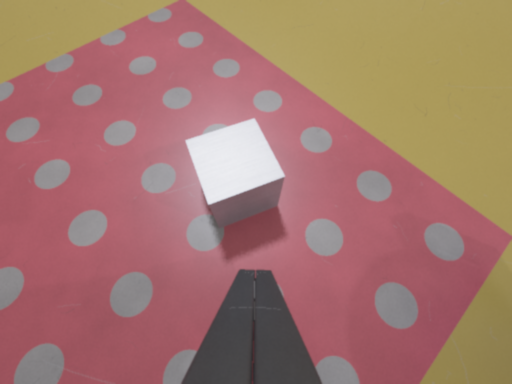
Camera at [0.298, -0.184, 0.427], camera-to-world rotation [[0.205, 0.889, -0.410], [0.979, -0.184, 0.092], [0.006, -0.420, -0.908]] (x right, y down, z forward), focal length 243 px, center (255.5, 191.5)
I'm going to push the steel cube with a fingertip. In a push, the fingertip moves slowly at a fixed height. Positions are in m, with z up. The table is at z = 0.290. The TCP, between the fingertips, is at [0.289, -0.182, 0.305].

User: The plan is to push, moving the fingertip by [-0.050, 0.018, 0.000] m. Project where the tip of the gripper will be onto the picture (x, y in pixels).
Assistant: [268, 182]

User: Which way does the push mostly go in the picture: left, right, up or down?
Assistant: up

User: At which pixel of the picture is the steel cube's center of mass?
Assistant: [236, 176]

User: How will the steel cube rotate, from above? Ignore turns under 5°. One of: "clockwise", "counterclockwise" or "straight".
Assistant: counterclockwise
